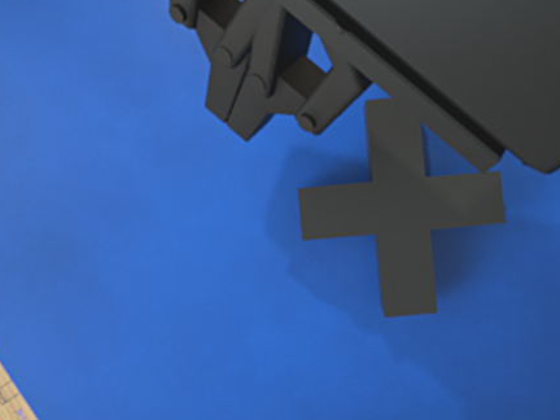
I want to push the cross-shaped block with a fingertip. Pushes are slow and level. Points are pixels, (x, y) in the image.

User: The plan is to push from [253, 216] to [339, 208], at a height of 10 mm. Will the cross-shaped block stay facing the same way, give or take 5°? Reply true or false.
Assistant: true

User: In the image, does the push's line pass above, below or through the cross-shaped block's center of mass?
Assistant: Through it

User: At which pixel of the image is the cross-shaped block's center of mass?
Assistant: [398, 204]

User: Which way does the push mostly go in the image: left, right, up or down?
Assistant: right
